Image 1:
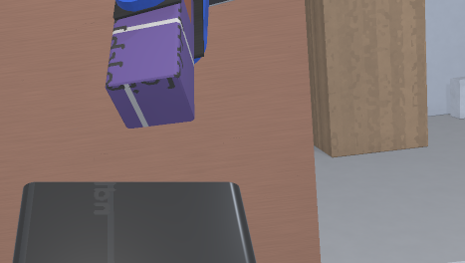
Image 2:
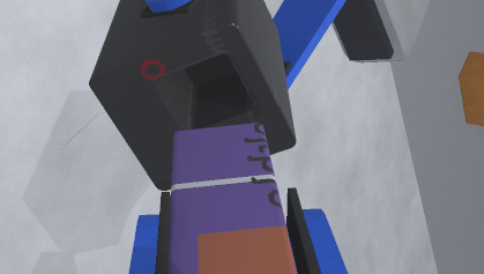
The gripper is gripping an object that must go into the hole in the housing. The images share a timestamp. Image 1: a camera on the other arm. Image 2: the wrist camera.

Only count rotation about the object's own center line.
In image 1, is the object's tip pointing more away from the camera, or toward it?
Toward
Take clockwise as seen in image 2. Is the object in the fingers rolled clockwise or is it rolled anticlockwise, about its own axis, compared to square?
Anticlockwise
